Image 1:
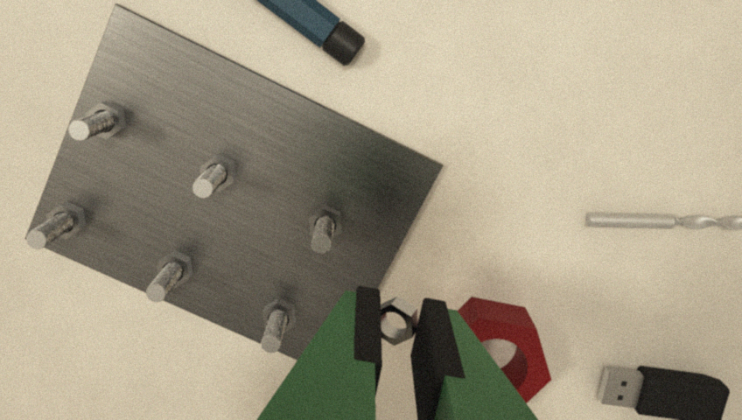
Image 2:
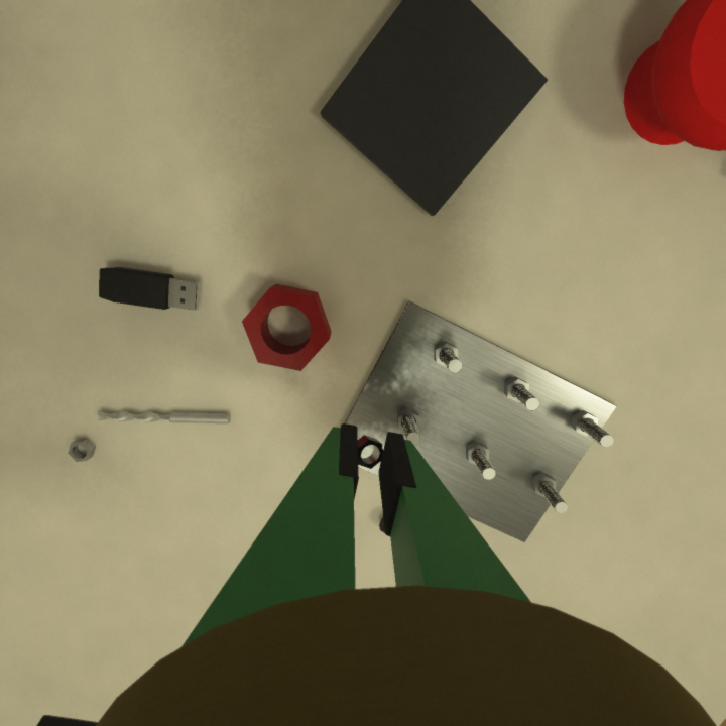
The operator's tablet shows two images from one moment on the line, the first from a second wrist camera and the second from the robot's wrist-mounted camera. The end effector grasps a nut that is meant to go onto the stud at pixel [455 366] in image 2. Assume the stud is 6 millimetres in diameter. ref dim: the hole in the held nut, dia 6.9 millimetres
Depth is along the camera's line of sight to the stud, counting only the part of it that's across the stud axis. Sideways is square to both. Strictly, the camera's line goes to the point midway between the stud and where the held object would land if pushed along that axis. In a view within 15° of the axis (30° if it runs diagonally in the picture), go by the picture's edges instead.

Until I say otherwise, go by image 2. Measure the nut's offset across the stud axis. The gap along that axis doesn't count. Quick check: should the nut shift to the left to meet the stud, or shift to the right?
It should shift to the right.

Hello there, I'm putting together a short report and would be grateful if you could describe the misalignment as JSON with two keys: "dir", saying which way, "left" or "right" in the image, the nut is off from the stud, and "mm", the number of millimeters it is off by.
{"dir": "left", "mm": 42.6}

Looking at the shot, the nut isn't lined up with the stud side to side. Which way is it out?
Left

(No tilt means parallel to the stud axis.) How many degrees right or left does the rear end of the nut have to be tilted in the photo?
20° left.

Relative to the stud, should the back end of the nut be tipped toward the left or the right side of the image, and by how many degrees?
Toward the left side, 20 degrees

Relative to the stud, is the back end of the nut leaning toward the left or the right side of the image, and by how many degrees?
Toward the right side, 20 degrees

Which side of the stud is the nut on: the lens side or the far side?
the far side

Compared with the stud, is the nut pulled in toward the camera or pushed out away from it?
Pushed out

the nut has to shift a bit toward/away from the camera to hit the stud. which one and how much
toward, 8.1 mm
